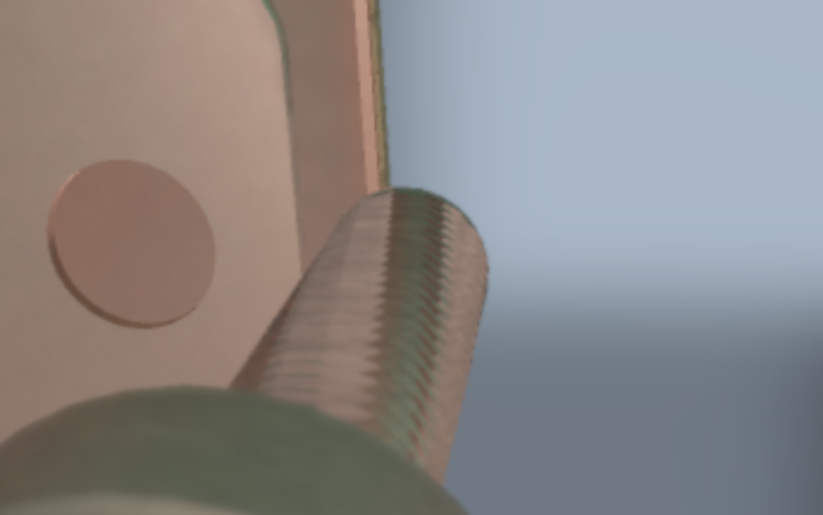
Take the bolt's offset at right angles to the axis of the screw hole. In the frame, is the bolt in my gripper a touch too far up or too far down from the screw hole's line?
down

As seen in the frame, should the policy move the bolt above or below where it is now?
Above

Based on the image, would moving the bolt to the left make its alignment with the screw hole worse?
No

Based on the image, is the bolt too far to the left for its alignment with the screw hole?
No
